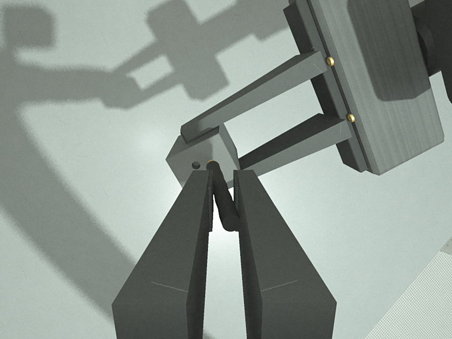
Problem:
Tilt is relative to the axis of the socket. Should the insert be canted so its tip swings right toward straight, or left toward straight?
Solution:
Right
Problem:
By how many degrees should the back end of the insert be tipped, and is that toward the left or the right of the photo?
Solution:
8°, toward the left.
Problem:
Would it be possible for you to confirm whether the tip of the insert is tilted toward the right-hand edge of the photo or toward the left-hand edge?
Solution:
It is tilted toward the left-hand edge.
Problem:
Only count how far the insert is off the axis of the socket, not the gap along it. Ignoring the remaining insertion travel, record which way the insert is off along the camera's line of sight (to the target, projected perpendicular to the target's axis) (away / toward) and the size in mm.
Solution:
Toward, 3.1 mm
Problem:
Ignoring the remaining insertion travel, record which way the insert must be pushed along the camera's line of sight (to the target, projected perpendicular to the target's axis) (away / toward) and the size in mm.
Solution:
Away, 3.1 mm
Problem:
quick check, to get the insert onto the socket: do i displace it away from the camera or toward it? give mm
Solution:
away from the camera, 3.1 mm
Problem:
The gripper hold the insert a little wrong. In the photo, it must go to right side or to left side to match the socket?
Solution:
Left side
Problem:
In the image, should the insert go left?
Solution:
Yes
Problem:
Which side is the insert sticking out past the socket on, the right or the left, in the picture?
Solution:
right
